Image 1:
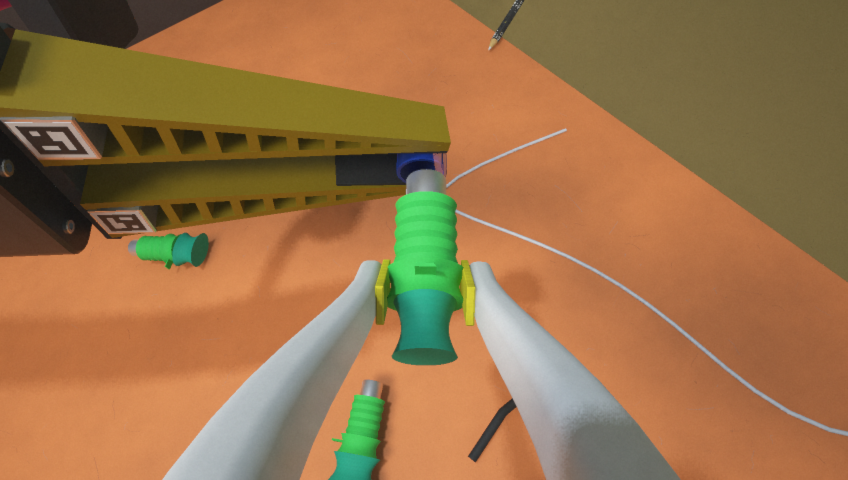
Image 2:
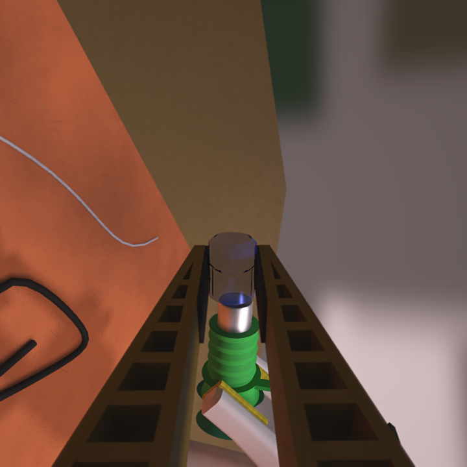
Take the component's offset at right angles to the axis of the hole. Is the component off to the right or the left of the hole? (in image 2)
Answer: It's off to the right.

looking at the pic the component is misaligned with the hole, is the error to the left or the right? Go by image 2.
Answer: to the right

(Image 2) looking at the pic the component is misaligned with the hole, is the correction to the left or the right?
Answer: to the left

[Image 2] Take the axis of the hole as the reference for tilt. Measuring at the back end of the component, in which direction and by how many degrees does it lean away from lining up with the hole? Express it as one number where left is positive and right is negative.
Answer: +2°

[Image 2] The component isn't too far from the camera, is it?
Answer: Yes, it is.

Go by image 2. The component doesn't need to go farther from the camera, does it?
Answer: No, it doesn't.
